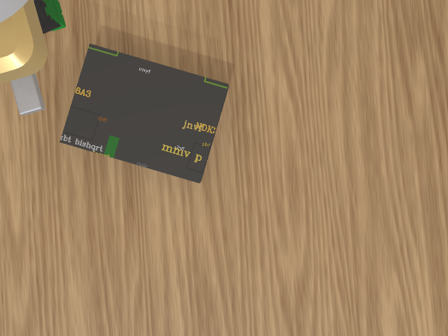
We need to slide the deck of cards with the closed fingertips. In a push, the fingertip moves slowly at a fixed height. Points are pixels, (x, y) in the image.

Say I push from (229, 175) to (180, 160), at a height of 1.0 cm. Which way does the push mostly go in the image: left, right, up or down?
left

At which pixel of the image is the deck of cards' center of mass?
(146, 114)

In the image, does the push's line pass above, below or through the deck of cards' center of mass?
Below it

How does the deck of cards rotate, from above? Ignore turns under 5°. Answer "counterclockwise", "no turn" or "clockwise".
clockwise
